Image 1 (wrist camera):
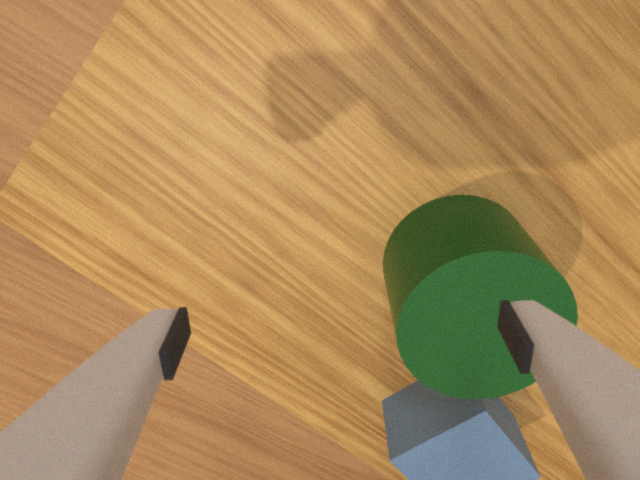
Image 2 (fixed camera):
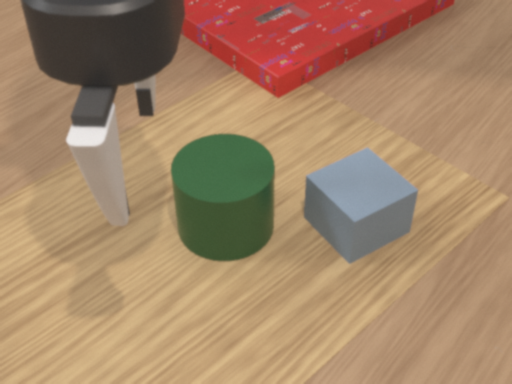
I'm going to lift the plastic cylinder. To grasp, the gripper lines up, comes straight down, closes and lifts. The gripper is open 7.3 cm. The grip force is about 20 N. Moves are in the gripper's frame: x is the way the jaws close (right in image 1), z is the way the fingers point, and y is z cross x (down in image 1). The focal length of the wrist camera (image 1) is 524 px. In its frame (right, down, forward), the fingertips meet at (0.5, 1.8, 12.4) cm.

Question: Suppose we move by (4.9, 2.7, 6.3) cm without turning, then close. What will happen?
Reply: It's held firmly, and lifts cleanly.

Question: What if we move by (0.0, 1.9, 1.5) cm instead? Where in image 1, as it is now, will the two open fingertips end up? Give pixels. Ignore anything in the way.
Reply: (213, 343) and (475, 338)

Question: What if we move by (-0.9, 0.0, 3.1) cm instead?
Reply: (184, 259) and (435, 253)

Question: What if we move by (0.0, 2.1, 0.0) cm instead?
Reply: (201, 388) and (488, 383)

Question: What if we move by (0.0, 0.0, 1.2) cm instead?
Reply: (201, 292) and (484, 286)

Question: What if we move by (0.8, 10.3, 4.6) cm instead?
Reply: (273, 468) and (456, 465)

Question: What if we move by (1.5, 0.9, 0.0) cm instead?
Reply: (254, 348) and (556, 342)

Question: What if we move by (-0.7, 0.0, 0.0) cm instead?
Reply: (159, 320) and (466, 313)
